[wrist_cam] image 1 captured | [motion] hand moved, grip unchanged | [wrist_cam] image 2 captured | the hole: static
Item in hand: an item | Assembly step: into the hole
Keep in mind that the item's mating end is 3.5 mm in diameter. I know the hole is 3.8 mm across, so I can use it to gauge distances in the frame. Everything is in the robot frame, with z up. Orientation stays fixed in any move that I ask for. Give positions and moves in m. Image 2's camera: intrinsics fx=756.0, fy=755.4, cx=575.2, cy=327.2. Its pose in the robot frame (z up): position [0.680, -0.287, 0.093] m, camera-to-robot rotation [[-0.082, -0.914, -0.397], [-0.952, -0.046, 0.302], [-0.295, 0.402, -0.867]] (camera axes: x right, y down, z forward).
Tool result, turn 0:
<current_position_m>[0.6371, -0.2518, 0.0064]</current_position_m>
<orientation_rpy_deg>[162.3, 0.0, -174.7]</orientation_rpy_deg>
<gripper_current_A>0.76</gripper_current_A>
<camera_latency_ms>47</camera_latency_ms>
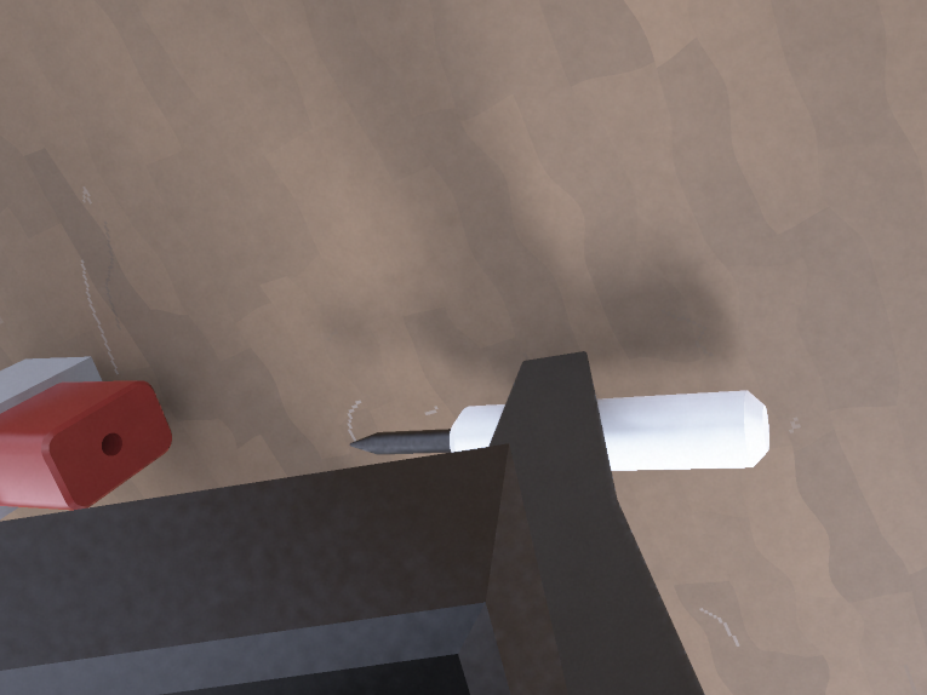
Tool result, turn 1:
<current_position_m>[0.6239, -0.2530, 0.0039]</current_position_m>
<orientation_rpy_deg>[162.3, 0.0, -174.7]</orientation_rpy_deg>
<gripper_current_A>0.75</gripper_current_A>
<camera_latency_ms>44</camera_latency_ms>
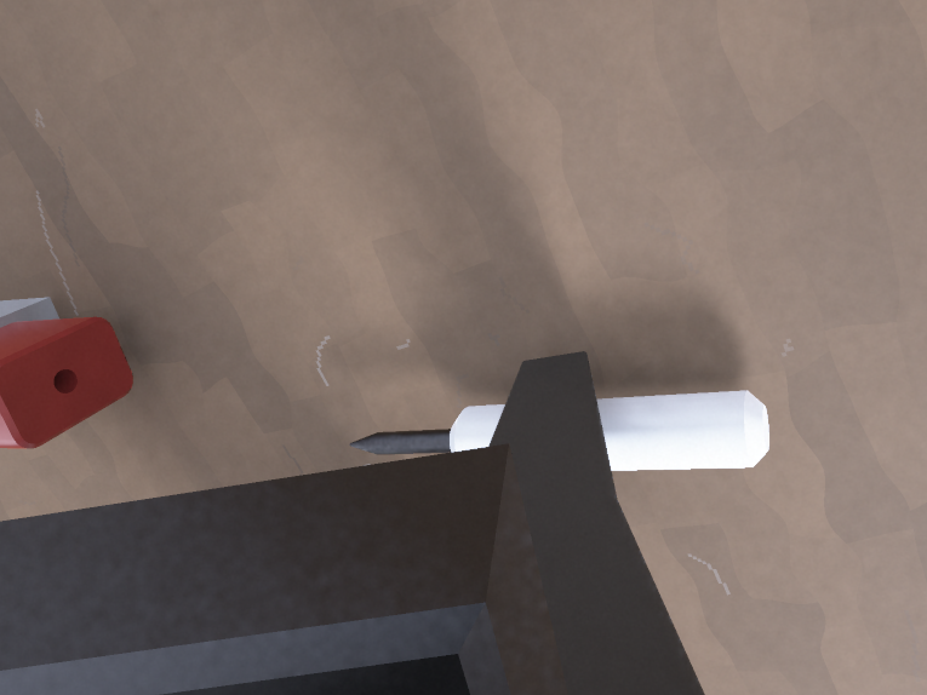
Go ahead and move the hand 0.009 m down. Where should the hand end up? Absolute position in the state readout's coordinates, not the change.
[0.6239, -0.2530, -0.0051]

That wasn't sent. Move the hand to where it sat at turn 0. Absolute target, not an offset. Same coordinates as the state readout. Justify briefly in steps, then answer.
Now at [0.6239, -0.2530, 0.0039]
Move by [0.0132, 0.0012, 0.0025]
x: 0.6239 + 0.0132 = 0.6371
y: -0.2530 + 0.0012 = -0.2518
z: 0.0039 + 0.0025 = 0.0064
=> [0.6371, -0.2518, 0.0064]
